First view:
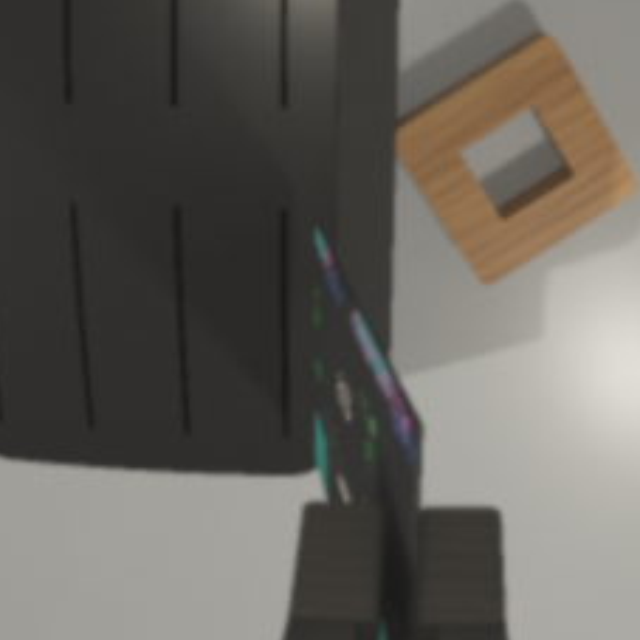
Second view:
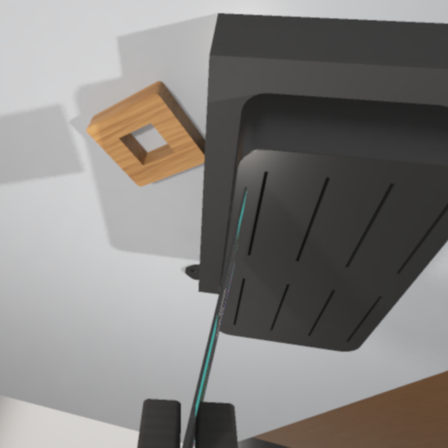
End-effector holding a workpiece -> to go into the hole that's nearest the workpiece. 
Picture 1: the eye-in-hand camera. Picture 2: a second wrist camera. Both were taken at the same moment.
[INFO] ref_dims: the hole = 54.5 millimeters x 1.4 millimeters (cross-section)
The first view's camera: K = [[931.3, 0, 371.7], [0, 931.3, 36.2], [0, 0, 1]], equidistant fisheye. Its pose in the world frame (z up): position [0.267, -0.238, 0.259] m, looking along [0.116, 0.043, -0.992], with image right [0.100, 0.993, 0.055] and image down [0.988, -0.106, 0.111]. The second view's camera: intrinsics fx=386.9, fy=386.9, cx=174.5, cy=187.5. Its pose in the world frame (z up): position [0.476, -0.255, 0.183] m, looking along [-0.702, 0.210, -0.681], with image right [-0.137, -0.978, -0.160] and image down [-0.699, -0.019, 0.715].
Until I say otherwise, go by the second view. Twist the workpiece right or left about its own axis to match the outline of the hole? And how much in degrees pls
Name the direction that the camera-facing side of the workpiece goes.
0.0°

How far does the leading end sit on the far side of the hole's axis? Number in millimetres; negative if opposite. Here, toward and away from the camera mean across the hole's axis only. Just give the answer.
-1.5

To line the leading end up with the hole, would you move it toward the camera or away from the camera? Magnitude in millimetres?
away, 1.5 mm

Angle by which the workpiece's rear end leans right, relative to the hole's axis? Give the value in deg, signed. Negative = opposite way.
-7.7

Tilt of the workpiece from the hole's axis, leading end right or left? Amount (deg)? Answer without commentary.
right, 7.7°

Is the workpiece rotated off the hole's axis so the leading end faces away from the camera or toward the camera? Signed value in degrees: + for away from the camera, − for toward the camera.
-1.8

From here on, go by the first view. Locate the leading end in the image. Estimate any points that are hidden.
[317, 350]

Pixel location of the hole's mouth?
[284, 329]

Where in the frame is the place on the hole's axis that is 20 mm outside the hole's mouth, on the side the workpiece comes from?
[281, 372]

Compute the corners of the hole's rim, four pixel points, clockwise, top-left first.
[280, 212], [287, 212], [289, 435], [283, 435]

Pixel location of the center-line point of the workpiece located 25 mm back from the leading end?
[336, 403]

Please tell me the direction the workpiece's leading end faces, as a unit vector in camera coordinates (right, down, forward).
[-0.19, -0.07, 0.98]

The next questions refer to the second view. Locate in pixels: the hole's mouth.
[256, 218]

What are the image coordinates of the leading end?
[238, 230]

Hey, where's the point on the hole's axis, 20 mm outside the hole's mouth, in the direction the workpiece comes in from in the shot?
[255, 258]

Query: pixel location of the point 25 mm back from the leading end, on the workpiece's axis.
[226, 285]

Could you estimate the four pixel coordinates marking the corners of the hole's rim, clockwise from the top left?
[264, 173], [267, 173], [250, 254], [247, 254]

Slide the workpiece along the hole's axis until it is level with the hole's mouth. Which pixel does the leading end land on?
[239, 215]

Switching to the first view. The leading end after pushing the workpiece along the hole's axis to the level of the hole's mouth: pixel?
[317, 333]
